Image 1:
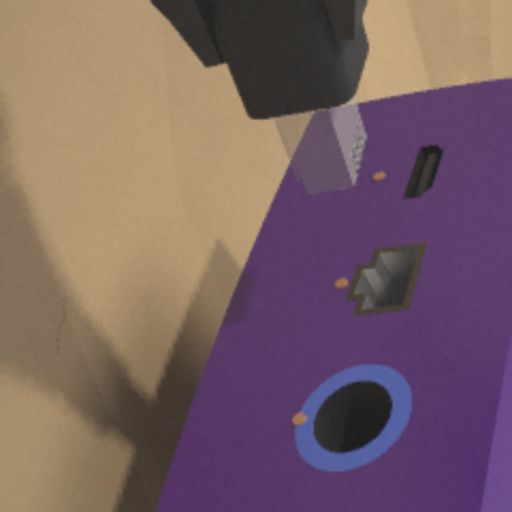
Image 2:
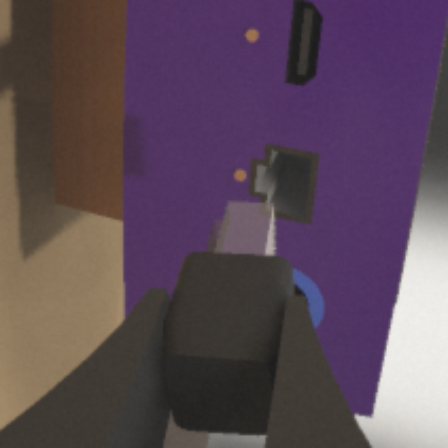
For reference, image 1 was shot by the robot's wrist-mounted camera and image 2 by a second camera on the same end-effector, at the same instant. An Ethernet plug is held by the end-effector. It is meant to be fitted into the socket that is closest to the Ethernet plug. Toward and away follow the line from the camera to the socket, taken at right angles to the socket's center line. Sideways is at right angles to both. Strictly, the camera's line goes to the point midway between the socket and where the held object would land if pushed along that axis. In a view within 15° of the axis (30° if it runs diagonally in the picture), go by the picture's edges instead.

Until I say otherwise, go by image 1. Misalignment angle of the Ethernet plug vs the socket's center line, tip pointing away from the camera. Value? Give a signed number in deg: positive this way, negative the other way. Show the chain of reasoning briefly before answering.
If it were straight, the Ethernet plug would be seen about 58° from end-on
It's seen about 54° from end-on
Its tail end leans 58 - 54 = 4° closer to the camera, so its tip points farther from the camera
Final answer: 4
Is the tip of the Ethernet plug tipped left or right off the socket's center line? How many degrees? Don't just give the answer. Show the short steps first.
Tip at (338, 165)
20 mm back along its center line: (300, 52)
If it were straight, that would be at (280, 56)
The difference has a component of 19.8 px right
At about 8.08 px/mm, that's 19.8 / 8.08 = 2.5 mm
Its tail end leans asin(2.5 / 20) = 7° that way, so its tip points left
Final answer: 7° left
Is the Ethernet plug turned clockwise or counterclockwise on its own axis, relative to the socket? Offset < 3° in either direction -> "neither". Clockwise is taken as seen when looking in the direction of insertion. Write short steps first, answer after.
Across its tip, its midline runs from (308, 170) to (368, 161)
Matched to the socket, that would run from (309, 168) to (367, 163)
So it's rolled about 6° counterclockwise
Final answer: counterclockwise
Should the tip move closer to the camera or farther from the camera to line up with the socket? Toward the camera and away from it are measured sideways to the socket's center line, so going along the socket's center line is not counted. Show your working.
Image 1: tip at (338, 165), socket at (390, 278)
Image 2: tip at (252, 234), socket at (288, 184)
Let g be the gap along the axis, d the offset away from image 1's camera, and s the offset to the right in image 1
s ≈ 1.0 mm
In image 1 it looks 18.2 mm out along the axis: 0.76 g + 0.65 d = 18.2
In image 2 it looks 8.9 mm out along the axis: 0.54 g - 0.57 d - 0.61 s = 8.9
Solving: g = 21.1 mm, d = 3.3 mm
Final answer: closer
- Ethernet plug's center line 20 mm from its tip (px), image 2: (235, 320)
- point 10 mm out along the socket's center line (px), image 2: (275, 215)
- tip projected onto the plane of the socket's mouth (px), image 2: (284, 166)
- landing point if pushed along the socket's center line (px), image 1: (389, 263)
